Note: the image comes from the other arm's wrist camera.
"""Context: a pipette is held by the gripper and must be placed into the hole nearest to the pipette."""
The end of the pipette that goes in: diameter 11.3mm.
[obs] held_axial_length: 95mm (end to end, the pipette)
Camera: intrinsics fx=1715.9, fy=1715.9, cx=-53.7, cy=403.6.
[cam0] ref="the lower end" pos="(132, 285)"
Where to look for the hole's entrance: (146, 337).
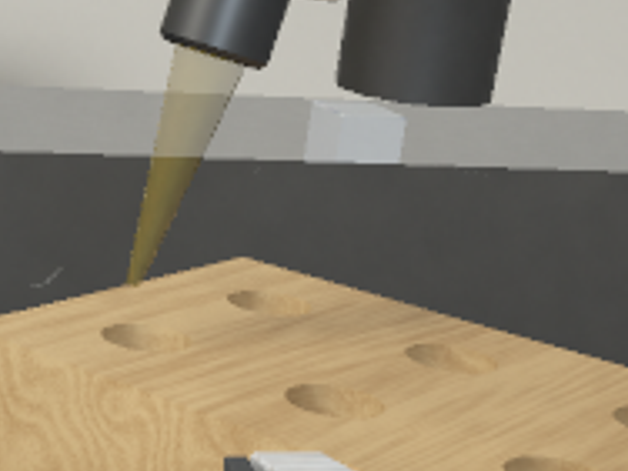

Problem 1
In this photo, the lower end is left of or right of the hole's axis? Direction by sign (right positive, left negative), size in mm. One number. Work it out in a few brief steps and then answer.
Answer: Lower end at (132, 285), hole at (146, 337)
Gap along the axis ≈ 9.5 mm
Pushed straight in, it lands at (125, 342)
Its miss has a component of 19.7 px left
Scale that way ≈ 6.28 px/mm
Offset = 19.7 / 6.28 = 3.1 mm
Answer: -3.1

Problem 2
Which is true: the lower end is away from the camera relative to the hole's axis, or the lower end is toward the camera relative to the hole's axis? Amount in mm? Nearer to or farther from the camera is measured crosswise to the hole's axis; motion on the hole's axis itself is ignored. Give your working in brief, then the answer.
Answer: Lower end at (132, 285), hole at (146, 337)
Gap along the axis ≈ 9.5 mm
Pushed straight in, it lands at (125, 342)
Its miss has a component of 7.7 px toward the camera
Scale that way ≈ 1.87 px/mm
Offset = 7.7 / 1.87 = 4.1 mm
Answer: Toward, 4.1 mm

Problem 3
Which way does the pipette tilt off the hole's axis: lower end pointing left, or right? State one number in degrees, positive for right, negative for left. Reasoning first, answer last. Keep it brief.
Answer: Lower end at (132, 285)
30 mm back along its center line: (195, 100)
If it were straight, that would be at (155, 95)
The difference has a component of 40.7 px right
At about 6.6 px/mm, that's 40.7 / 6.6 = 6.2 mm
Its top leans asin(6.2 / 30) = 12° that way, so its lower end points left
Answer: -12

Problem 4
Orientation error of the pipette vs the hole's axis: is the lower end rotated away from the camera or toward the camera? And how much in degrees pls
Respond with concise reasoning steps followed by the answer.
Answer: If it were straight, the pipette would be seen about 74° from end-on
It's seen about 84° from end-on
Its top leans 84 - 74 = 10° away from the camera, so its lower end points toward the camera
Answer: Toward, 10°

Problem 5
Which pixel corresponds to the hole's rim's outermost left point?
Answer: (100, 332)

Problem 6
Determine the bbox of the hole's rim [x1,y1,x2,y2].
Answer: [100, 323, 192, 352]

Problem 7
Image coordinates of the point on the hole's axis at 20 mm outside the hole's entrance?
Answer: (161, 216)

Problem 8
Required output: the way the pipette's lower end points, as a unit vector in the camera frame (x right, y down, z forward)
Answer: [-0.30, 0.93, 0.21]

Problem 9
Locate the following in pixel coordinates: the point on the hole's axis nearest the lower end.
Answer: (153, 280)
